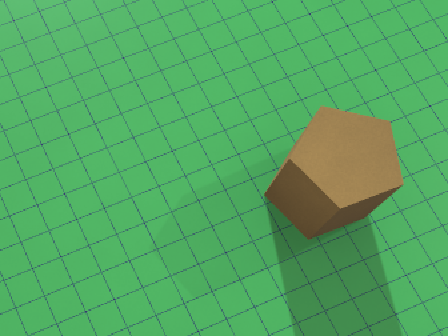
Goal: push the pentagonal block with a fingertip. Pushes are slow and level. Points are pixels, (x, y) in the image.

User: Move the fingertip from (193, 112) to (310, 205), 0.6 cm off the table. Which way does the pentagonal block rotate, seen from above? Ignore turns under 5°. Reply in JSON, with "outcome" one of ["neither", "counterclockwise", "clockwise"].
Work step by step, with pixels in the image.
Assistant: In the image, it goes mostly right.
The center of mass is at (331, 174). Projected to the push's height, it's at (322, 185).
The push's line passes below the center of mass.
Pushing right, below the center of mass, turns it counterclockwise.
Answer: {"outcome": "counterclockwise"}
